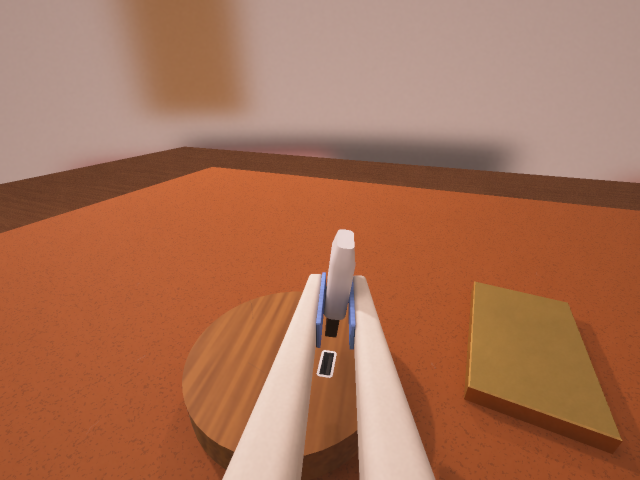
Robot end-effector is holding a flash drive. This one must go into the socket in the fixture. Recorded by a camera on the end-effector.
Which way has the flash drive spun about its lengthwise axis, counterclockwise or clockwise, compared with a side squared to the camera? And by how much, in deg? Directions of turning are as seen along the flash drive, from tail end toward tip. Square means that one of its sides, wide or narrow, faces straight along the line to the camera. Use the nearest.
4.6 deg counterclockwise
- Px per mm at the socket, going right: 2.3
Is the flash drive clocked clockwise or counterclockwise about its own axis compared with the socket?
Counterclockwise
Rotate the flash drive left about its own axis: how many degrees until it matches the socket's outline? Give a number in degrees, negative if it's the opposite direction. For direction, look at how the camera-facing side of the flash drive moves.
7.0
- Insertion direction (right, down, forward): [-0.01, 0.89, 0.46]
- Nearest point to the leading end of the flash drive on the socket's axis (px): (327, 325)
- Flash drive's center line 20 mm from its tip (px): (337, 287)
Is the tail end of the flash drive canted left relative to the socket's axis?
No
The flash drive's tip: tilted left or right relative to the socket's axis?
Left
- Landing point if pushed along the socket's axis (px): (330, 363)
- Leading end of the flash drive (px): (331, 325)
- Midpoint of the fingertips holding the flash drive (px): (337, 283)
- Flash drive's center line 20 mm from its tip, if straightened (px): (332, 284)
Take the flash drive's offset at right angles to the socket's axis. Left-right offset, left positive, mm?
-1 mm
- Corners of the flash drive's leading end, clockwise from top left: (326, 314), (337, 315), (336, 338), (324, 336)
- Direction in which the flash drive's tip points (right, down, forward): [-0.11, 0.85, 0.52]
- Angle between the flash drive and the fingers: 84.4 deg
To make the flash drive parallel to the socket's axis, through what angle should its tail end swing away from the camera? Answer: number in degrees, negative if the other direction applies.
3.8
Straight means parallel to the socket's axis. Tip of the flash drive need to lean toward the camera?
Yes
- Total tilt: 7.0 deg
